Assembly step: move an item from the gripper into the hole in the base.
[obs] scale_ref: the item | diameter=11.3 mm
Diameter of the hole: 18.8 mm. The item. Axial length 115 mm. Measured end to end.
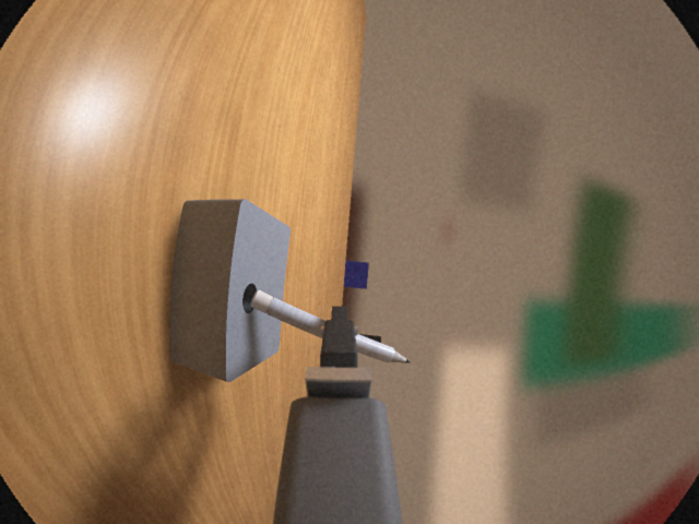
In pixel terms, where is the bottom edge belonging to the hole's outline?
(248, 313)
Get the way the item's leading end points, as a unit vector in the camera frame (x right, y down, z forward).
[-0.88, -0.44, -0.21]
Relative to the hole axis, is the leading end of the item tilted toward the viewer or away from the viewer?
Toward
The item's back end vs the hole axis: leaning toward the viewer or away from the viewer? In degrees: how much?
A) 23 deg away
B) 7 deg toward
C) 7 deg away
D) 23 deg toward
A
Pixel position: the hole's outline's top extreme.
(252, 283)
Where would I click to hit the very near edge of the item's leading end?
(252, 298)
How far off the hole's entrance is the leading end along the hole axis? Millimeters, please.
2.3 mm
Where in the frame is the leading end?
(253, 297)
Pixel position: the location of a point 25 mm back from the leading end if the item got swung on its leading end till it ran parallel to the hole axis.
(291, 303)
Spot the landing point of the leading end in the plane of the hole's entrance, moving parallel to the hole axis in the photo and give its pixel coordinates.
(250, 297)
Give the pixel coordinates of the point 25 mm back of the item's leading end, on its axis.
(290, 315)
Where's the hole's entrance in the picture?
(250, 298)
